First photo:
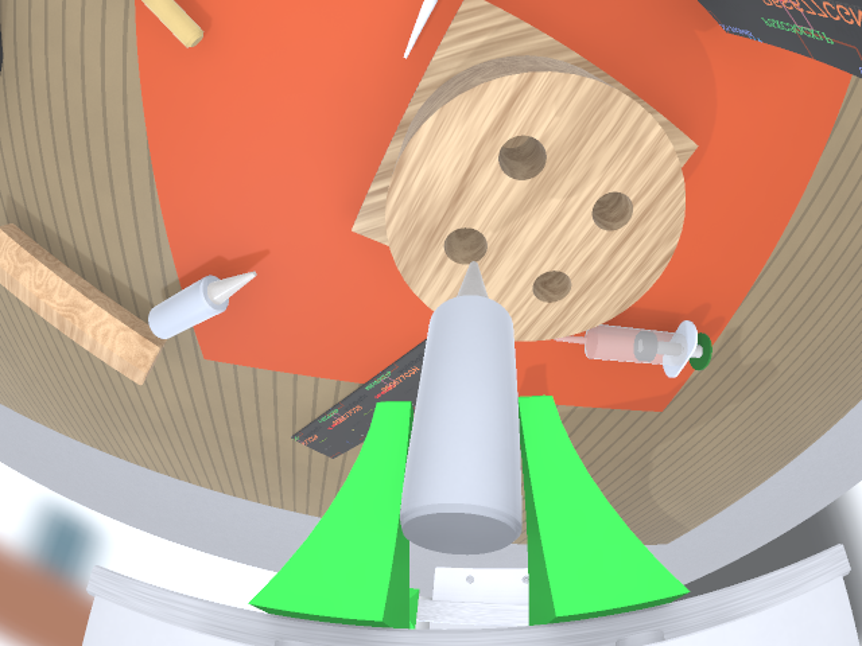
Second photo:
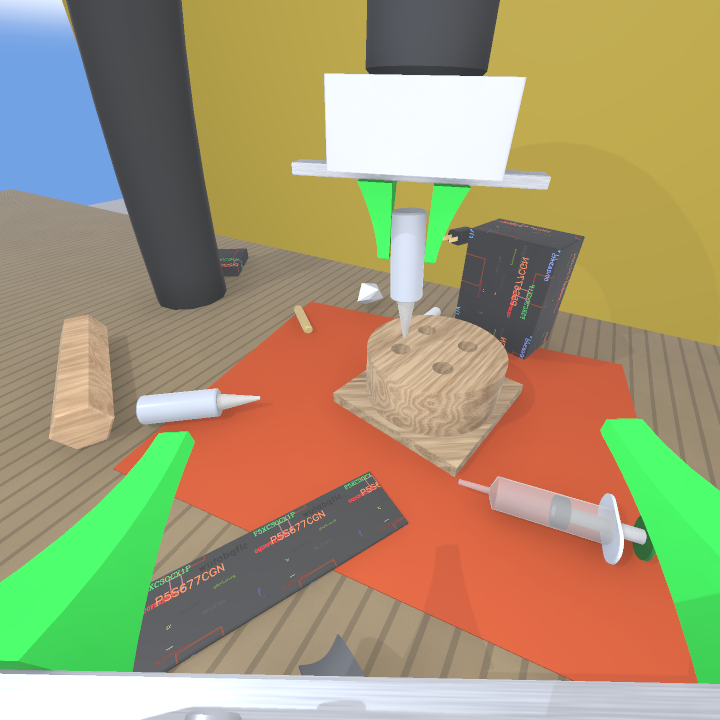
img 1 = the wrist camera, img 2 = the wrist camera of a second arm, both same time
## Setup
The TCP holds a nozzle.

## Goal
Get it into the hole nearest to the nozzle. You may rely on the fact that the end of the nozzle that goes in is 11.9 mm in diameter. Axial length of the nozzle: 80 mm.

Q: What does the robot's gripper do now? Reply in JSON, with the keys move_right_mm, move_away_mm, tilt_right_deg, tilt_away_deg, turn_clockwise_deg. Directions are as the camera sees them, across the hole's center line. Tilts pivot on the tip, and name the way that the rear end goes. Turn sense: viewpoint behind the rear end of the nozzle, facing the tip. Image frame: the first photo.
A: {"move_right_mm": -2.1, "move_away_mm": -0.1, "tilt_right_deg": 3, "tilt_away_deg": 3, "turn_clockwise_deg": 0}
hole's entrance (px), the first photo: (465,246)
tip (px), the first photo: (473,264)
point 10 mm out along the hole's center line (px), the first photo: (466,264)
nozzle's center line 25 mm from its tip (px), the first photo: (471,318)
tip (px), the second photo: (404,337)
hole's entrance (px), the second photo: (400,348)
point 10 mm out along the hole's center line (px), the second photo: (401,336)
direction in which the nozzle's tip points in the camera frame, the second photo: [0.04, 0.85, 0.53]
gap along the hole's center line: 9.9 mm
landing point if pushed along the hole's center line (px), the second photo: (403,349)
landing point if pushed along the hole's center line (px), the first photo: (472,246)
